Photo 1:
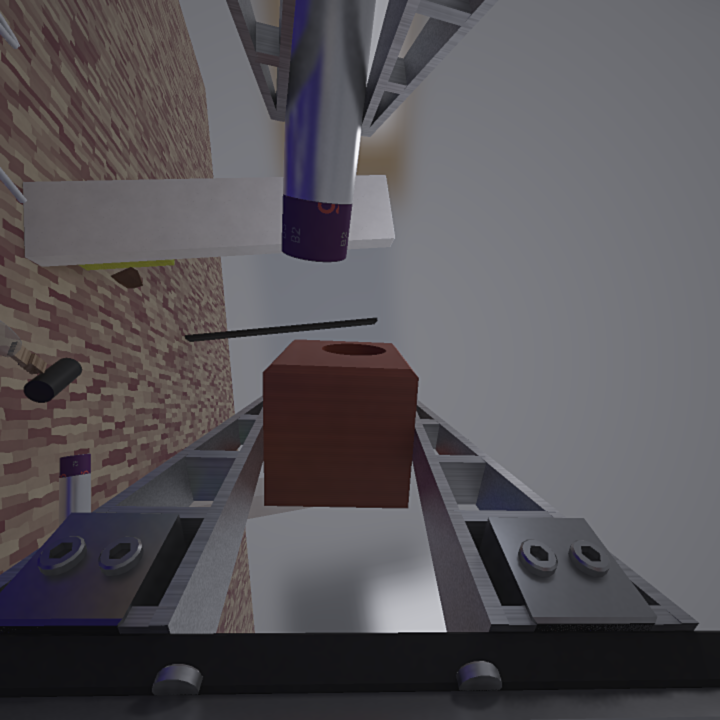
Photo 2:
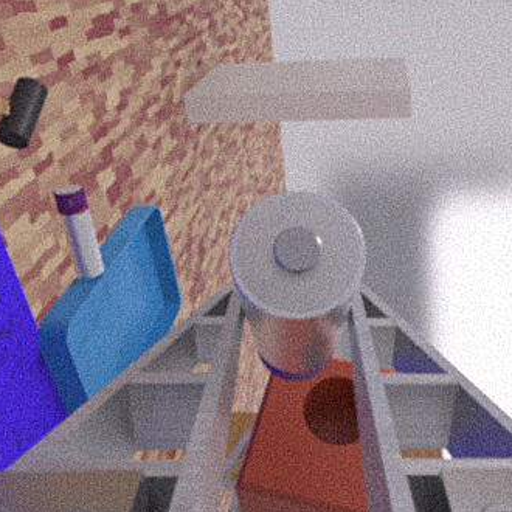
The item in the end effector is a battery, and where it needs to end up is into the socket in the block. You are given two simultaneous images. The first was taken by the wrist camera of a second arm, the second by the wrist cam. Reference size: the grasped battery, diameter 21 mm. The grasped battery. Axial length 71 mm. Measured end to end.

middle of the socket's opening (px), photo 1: (354, 349)
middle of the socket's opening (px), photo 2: (338, 409)

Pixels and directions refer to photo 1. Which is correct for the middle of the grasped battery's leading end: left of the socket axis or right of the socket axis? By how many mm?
left, 14 mm

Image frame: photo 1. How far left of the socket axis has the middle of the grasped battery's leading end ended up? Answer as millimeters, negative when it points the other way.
14

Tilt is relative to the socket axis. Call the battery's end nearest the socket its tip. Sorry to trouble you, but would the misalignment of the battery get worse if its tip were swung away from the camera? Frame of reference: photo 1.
Yes

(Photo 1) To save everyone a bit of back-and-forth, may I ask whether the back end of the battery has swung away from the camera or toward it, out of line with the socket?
Toward

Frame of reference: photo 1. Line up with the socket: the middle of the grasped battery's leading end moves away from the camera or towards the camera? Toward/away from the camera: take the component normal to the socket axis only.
towards

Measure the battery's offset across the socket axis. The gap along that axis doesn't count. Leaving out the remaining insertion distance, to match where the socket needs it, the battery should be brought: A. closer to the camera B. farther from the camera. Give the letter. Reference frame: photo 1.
A
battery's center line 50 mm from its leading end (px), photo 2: (296, 288)
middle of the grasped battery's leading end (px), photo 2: (295, 341)
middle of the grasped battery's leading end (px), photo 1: (314, 254)
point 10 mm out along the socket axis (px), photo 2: (340, 396)
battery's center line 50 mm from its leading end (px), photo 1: (328, 58)
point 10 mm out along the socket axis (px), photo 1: (355, 319)
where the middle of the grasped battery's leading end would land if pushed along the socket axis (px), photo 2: (296, 388)

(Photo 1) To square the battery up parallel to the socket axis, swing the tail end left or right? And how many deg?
left, 4°

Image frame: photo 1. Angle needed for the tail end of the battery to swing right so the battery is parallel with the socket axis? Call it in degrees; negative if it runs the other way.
-4
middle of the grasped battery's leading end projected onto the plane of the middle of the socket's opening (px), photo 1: (312, 345)

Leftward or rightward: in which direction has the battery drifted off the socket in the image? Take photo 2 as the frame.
Leftward

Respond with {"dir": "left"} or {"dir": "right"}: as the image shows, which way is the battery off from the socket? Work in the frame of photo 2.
{"dir": "left"}

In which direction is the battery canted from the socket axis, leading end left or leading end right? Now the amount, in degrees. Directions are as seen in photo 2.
left, 2°

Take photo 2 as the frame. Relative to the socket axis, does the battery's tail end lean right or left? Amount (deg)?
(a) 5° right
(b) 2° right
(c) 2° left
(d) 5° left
b
